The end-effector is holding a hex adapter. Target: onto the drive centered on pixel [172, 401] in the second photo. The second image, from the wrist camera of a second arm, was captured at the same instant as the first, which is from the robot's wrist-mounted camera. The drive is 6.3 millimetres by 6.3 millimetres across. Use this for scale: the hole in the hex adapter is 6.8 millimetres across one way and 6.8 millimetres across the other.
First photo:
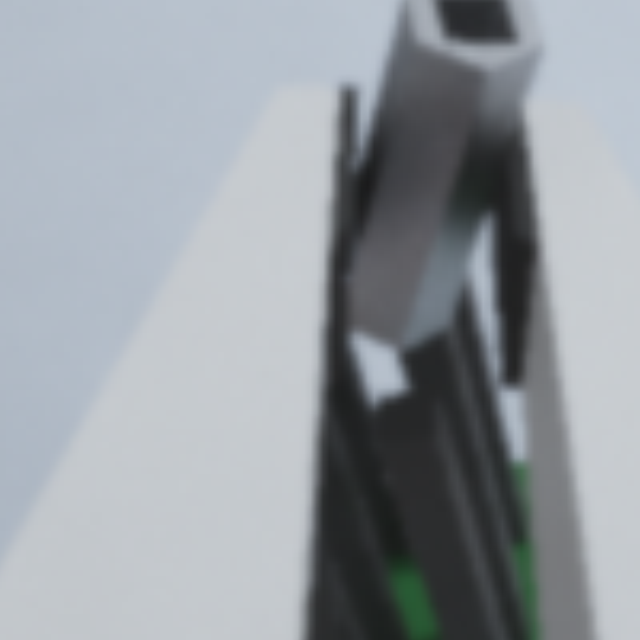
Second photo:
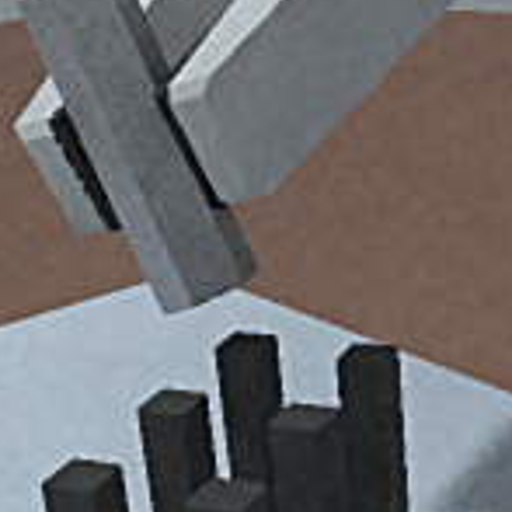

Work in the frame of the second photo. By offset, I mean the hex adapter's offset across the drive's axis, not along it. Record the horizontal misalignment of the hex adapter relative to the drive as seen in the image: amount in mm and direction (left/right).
6.4 mm right
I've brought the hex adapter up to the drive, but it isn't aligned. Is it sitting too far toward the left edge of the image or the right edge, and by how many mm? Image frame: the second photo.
The right edge, 6.4 mm
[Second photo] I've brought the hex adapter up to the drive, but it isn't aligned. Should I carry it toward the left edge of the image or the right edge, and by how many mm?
The left edge, 6.4 mm
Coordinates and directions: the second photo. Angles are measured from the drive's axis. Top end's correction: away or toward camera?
toward
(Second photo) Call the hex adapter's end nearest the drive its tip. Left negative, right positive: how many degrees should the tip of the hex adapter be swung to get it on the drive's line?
-17°
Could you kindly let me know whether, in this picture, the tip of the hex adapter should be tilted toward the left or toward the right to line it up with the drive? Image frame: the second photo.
The tip should be tilted toward the left.
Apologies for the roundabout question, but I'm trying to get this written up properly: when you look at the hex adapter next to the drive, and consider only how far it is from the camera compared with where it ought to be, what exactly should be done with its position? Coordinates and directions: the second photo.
Move it closer to the camera
